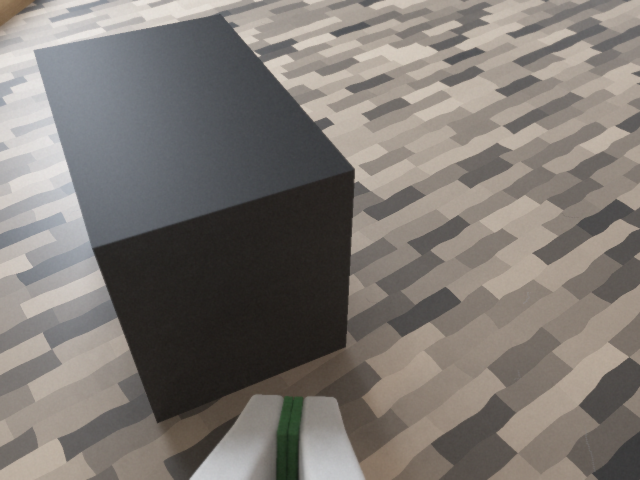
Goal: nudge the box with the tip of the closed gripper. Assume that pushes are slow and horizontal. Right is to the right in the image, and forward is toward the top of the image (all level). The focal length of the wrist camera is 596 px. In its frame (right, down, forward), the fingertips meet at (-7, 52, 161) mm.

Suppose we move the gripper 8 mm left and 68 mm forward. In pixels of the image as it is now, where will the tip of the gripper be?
(277, 253)

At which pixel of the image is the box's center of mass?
(191, 200)

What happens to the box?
It slides, and turns counterclockwise by about 15° (seen from above).
